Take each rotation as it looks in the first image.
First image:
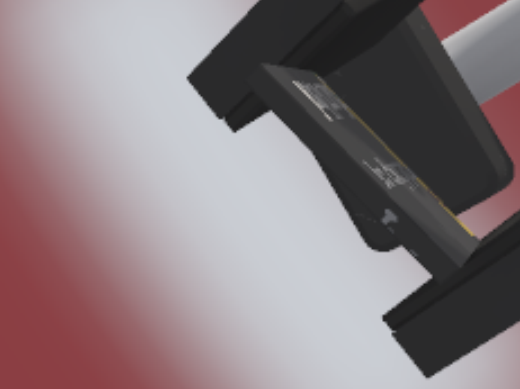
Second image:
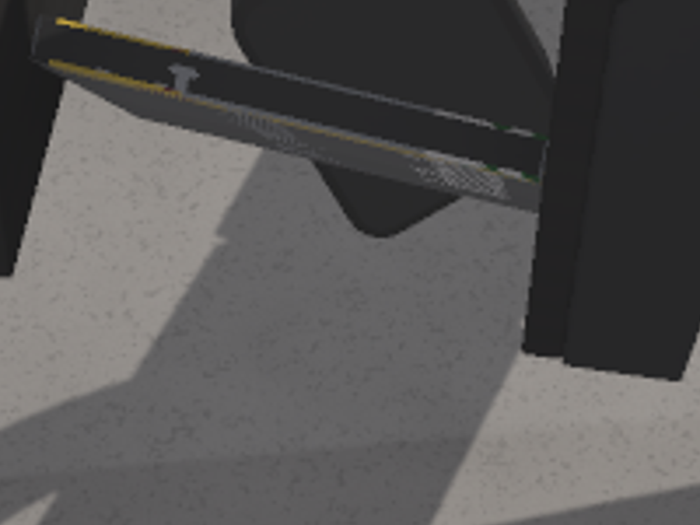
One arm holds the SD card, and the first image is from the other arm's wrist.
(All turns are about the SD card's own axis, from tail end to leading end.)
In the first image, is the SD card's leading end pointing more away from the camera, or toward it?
toward
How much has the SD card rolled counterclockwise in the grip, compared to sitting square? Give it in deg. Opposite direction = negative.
5
